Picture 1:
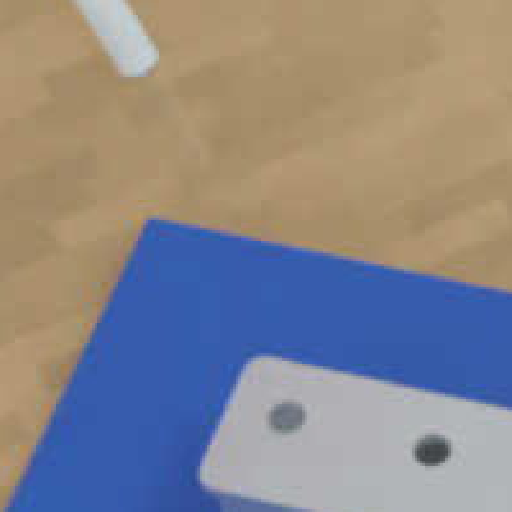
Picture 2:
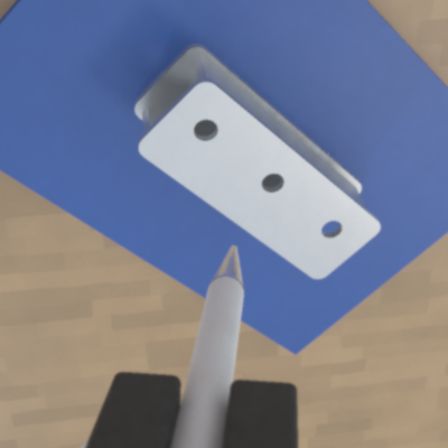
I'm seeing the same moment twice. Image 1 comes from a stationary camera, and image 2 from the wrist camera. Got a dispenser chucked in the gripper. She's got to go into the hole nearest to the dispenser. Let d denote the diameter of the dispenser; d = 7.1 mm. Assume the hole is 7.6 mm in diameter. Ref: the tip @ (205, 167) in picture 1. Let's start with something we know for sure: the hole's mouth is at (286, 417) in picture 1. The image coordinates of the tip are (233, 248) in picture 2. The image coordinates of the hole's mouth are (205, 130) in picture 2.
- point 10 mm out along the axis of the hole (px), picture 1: (279, 388)
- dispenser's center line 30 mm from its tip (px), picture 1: (127, 43)
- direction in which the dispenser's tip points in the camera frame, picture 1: [0.39, 0.70, 0.60]
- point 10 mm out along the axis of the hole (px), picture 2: (209, 147)
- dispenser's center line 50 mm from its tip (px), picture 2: (215, 351)
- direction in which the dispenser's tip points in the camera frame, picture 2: [0.00, -0.33, 0.94]
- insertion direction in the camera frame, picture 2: [-0.19, -0.60, 0.78]
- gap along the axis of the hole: 70 mm
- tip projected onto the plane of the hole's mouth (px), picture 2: (200, 105)
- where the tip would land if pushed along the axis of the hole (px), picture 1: (262, 389)

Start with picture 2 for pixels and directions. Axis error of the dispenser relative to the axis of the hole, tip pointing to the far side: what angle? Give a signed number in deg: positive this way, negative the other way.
20

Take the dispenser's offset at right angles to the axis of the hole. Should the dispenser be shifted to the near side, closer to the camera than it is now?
No

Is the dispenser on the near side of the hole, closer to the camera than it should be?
Yes

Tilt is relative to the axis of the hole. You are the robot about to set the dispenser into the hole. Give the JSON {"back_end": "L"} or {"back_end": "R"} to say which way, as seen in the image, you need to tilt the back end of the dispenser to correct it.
{"back_end": "R"}

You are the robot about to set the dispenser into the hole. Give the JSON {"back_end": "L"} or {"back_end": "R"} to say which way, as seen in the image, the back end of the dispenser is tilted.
{"back_end": "L"}

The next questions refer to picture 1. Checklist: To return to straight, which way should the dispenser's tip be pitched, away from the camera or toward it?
The tip should be pitched 15° away from the camera.

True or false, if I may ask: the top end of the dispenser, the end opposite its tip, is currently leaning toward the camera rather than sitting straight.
False

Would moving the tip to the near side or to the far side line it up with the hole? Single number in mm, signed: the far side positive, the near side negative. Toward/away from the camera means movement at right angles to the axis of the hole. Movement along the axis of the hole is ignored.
-8

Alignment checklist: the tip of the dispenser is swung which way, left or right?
right

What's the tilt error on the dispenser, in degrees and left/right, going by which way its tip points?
15° right
